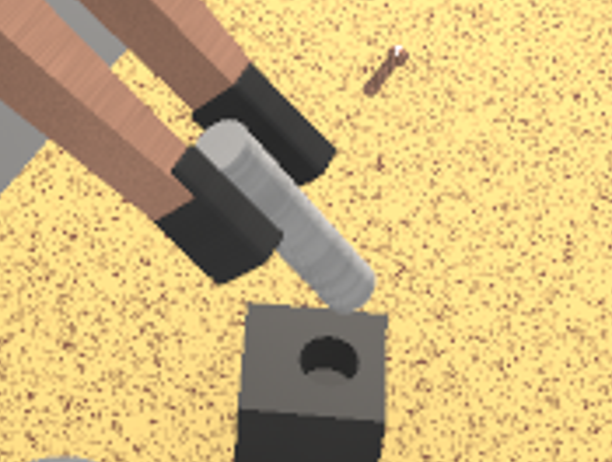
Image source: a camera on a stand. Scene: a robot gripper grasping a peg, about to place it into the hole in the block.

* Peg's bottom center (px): (350, 287)
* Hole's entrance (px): (329, 361)
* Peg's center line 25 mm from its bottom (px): (292, 225)
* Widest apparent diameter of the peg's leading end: 57 px
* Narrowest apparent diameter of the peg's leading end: 43 px
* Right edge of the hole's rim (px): (359, 365)
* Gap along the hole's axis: 19 mm
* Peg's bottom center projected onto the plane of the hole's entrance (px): (343, 344)
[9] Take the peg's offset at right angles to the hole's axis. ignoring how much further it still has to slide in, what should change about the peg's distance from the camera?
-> make it closer
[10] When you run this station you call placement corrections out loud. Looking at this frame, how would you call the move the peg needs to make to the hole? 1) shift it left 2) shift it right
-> 1
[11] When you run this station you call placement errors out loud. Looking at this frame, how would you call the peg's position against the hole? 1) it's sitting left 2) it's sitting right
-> 2
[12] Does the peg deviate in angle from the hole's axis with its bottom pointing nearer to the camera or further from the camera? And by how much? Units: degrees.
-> 9° further
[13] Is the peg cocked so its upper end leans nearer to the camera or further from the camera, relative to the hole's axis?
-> Nearer
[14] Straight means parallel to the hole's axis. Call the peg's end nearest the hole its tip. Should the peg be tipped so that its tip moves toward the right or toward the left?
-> Its tip should move toward the left.
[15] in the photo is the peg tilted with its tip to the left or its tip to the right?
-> right
